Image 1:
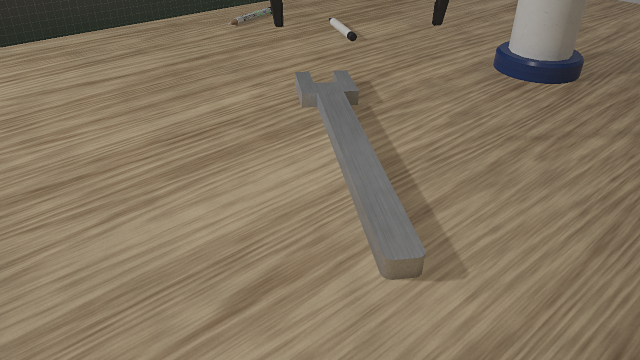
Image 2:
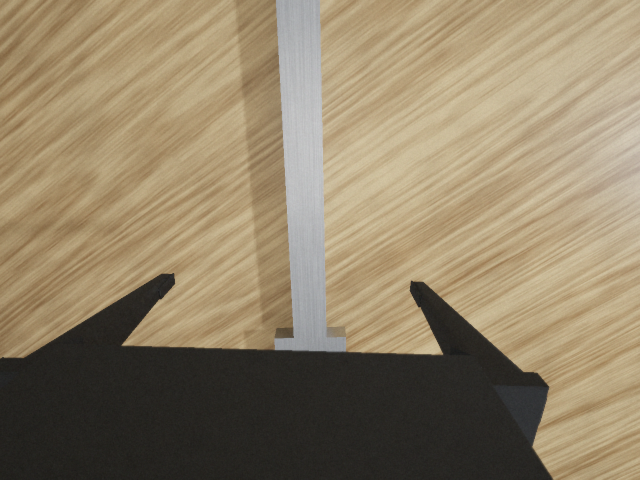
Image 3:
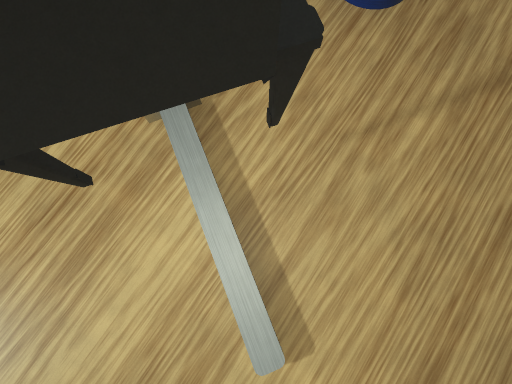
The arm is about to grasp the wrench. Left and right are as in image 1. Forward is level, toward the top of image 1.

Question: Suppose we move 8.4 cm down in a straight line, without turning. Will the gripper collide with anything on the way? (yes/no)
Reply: no
